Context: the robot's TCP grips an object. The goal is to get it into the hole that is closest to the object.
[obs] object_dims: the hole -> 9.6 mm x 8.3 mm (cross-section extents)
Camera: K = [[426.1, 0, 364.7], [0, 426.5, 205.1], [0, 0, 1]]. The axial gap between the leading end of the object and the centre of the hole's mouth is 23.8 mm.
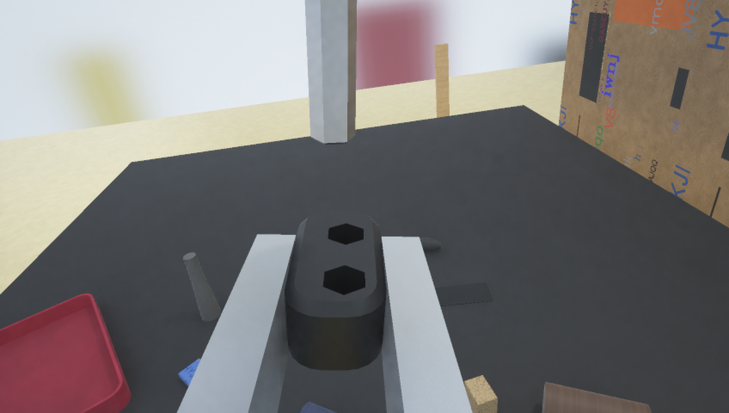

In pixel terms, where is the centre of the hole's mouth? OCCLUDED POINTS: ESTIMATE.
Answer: (345, 233)
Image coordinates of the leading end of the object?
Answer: (333, 138)
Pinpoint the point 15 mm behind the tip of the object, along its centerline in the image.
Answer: (332, 63)
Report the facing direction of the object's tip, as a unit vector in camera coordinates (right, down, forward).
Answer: [-0.02, 0.88, 0.48]
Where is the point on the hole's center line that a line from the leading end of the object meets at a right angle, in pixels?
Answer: (347, 136)
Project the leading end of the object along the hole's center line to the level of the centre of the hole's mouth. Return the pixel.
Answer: (333, 235)
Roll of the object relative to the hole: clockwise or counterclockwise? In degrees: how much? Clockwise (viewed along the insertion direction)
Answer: 20° clockwise
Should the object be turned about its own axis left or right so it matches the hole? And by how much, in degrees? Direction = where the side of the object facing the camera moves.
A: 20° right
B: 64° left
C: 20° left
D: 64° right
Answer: A
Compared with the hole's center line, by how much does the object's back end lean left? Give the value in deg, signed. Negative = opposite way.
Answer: 1
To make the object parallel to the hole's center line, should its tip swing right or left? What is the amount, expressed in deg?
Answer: 1° left
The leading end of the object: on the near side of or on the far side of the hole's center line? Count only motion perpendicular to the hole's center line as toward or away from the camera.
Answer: near side
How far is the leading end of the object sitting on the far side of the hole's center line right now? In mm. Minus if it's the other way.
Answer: -1.0
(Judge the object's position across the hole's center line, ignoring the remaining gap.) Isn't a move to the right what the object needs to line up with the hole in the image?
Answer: Yes
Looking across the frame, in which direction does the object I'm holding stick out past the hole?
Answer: To the left.
